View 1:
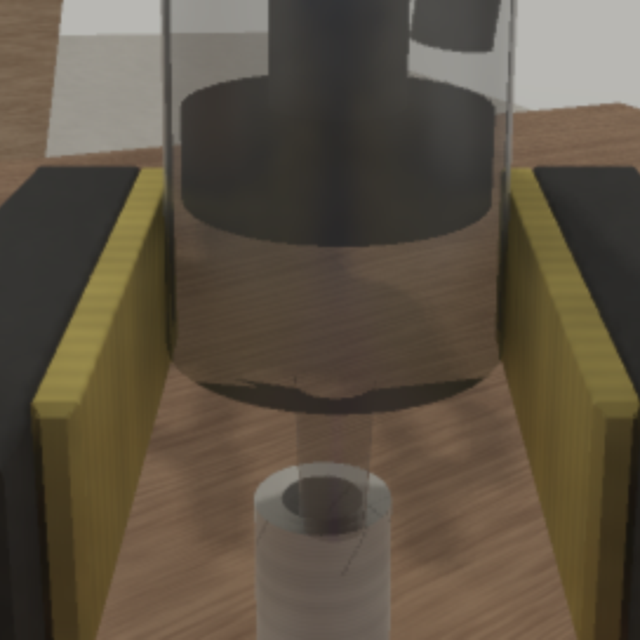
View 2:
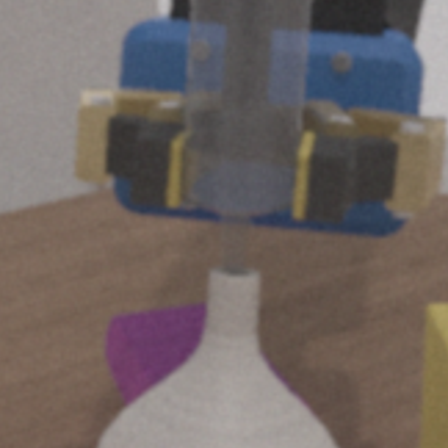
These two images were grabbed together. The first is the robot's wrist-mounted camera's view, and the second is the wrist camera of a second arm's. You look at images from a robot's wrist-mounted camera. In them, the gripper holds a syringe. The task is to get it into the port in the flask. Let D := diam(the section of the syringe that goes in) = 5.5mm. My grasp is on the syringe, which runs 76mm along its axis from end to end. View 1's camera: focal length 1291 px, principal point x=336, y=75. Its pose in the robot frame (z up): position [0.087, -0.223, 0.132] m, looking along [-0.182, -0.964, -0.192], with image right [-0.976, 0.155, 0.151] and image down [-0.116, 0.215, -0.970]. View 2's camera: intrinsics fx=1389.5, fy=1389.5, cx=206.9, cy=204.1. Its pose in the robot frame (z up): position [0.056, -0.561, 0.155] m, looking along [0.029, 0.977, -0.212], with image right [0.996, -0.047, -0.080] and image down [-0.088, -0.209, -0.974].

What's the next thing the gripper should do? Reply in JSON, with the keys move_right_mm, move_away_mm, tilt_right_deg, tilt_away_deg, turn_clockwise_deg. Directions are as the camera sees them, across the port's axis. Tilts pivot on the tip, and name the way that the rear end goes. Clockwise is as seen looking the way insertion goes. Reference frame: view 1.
{"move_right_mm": -0.7, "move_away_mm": 3.7, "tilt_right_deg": -1, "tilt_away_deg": -1, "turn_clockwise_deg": 0}
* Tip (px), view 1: x=333, y=524
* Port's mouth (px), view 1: x=322, y=497
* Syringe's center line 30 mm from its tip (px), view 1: x=338, y=92
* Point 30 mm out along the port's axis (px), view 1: x=321, y=82
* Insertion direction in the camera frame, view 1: [0.00, 0.98, 0.22]
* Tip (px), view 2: x=233, y=267
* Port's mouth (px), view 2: x=235, y=273
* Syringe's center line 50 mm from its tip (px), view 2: x=250, y=7
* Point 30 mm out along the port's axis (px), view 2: x=247, y=117
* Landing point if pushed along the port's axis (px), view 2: x=233, y=267
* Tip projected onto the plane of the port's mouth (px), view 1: x=333, y=526
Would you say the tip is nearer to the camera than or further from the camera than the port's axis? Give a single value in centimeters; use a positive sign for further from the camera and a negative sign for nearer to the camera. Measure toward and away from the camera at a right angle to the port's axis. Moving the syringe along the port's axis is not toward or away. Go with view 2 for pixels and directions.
0.37
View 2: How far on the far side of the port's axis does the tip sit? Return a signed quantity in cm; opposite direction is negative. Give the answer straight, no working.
0.37
